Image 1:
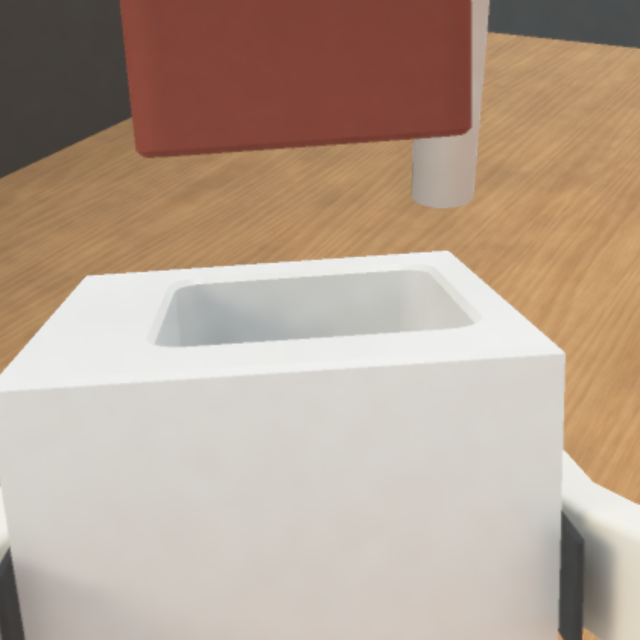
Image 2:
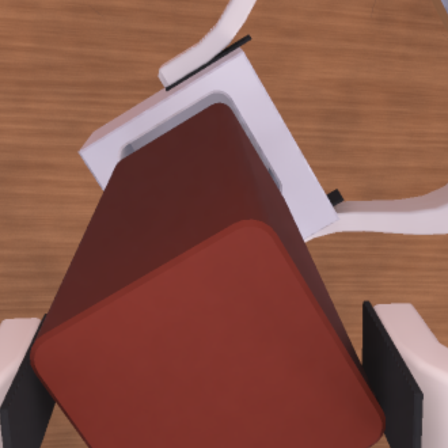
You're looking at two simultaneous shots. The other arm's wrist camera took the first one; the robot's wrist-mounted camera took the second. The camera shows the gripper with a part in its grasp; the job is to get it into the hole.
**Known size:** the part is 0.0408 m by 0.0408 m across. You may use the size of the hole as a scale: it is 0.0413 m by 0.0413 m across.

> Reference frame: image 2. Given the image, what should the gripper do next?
It's lined up and straight, so slide it straight in.

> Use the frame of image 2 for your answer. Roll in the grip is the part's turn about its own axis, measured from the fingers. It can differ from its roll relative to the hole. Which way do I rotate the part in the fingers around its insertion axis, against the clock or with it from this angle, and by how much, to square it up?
With the clock, 28.8°

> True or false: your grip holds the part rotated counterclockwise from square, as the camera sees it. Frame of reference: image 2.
True

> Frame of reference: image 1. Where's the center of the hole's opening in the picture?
[306, 299]

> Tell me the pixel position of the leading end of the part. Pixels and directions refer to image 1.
[297, 137]

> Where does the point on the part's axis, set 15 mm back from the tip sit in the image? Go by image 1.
[291, 22]

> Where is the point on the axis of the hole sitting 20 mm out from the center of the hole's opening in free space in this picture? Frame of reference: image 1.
[299, 158]

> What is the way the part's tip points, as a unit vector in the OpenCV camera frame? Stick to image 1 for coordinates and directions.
[0.07, 0.95, 0.29]

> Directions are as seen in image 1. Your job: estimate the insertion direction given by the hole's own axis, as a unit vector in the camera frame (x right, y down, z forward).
[0.07, 0.96, 0.29]

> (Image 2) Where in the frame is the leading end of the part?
[200, 188]

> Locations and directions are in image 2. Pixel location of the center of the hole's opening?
[200, 173]

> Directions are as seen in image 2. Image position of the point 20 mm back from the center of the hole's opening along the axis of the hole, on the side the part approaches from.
[200, 186]

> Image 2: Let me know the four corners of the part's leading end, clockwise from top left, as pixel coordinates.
[112, 167], [223, 100], [288, 209], [179, 272]

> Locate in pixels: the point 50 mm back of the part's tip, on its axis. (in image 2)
[202, 232]

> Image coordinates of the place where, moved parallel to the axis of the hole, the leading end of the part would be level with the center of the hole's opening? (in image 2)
[200, 174]

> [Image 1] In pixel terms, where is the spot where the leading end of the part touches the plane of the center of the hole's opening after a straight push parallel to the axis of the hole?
[306, 299]
